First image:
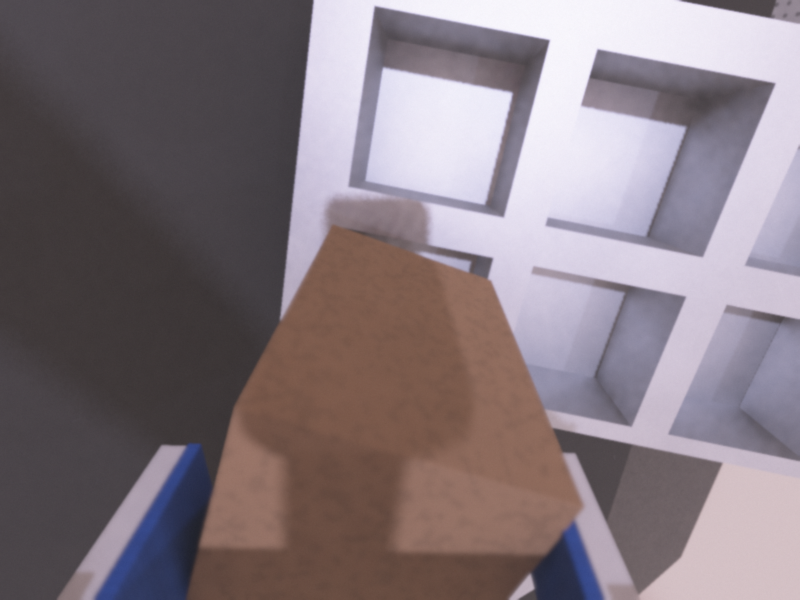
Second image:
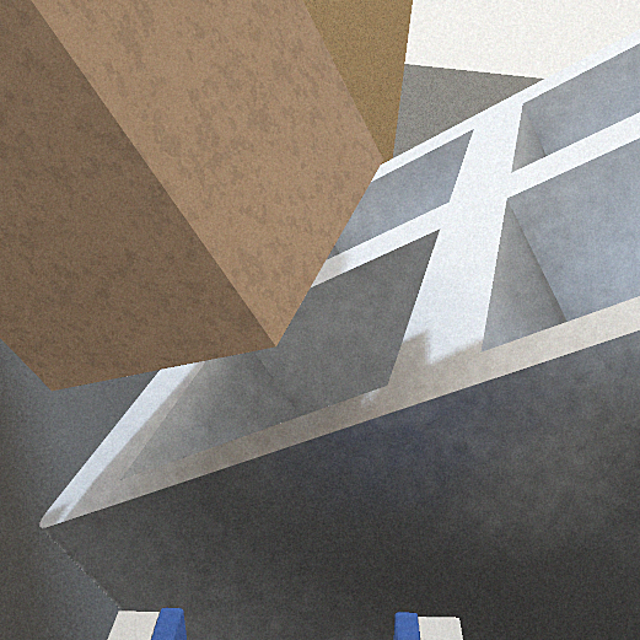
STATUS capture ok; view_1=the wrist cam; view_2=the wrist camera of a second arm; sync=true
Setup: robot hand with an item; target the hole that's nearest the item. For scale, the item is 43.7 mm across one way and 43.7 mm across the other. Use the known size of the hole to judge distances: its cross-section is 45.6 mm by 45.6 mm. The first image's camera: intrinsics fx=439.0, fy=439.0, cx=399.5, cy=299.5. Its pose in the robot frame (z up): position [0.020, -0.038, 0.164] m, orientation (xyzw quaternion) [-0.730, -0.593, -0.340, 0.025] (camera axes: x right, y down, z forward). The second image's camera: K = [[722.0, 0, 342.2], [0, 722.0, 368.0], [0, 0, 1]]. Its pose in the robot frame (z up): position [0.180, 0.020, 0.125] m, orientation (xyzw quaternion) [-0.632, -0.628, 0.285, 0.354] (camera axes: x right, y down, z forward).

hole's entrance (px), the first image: [403, 313]
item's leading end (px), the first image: [385, 322]
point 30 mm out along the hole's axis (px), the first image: [394, 354]
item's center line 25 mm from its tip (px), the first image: [380, 376]
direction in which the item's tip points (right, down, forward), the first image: [0.02, -0.45, 0.90]
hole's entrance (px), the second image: [290, 346]
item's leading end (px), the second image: [221, 273]
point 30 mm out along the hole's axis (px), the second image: [175, 178]
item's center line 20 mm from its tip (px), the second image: [140, 160]
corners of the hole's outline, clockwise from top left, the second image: [233, 322], [440, 228], [387, 385], [120, 480]
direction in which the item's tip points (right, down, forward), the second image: [0.47, 0.71, 0.52]
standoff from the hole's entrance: 14.7 mm
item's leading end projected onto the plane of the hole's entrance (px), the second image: [273, 348]
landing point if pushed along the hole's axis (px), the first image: [391, 305]

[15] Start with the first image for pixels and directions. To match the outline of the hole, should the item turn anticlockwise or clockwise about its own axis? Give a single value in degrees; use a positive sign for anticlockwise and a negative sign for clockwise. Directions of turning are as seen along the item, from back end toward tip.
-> 9.9

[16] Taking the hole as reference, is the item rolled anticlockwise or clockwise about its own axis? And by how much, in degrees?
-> 9.9 degrees clockwise

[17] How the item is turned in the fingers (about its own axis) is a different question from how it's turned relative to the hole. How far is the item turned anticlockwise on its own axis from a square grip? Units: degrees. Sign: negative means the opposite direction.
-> -19.8

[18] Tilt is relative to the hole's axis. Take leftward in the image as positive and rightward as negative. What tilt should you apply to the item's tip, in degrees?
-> -5.1°

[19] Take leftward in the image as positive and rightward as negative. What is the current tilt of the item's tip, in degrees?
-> 5.1°

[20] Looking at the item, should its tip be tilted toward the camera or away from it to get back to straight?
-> away

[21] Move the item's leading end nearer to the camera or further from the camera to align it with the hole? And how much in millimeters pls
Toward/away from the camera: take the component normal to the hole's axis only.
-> 1.7 mm further

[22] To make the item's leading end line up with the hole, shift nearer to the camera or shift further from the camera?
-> further

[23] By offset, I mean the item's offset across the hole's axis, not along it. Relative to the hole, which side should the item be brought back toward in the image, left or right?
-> Right

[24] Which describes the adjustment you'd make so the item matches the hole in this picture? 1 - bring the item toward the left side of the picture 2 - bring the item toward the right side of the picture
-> 2

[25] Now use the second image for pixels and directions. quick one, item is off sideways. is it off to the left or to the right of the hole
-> to the left

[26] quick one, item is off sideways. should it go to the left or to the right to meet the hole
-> to the right

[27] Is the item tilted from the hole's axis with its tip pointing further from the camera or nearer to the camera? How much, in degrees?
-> 9.0 degrees further

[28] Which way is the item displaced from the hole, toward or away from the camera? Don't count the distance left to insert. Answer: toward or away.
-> away
